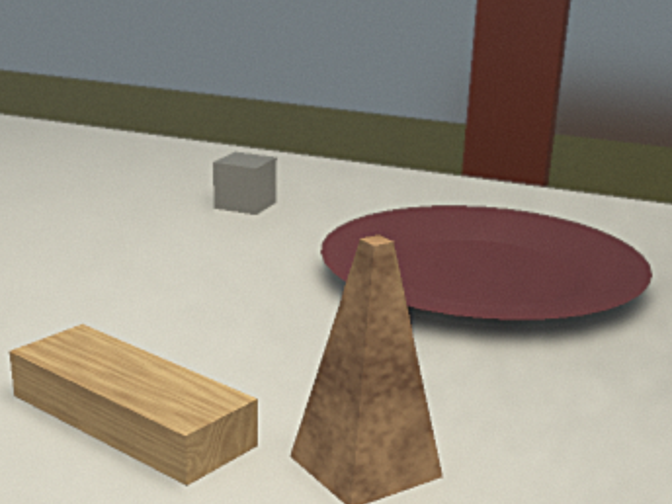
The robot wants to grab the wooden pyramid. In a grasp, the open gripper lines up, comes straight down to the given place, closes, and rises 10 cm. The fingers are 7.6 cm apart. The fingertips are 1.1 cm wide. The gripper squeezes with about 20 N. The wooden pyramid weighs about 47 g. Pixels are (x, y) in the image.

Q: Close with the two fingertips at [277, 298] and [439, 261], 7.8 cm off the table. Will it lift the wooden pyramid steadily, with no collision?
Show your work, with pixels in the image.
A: Way in: clear.
The fingers overlap it by 1.8 cm from their tips.
Width at the pads: 1.4 cm
Once gripped, the pads press on it about 10° from head-on.
Weight: about 47 g
Center of mass: [368, 402], 0.6 cm horizontally from the middle of where it's gripped
The pads can hold that.
Answer: Yes.
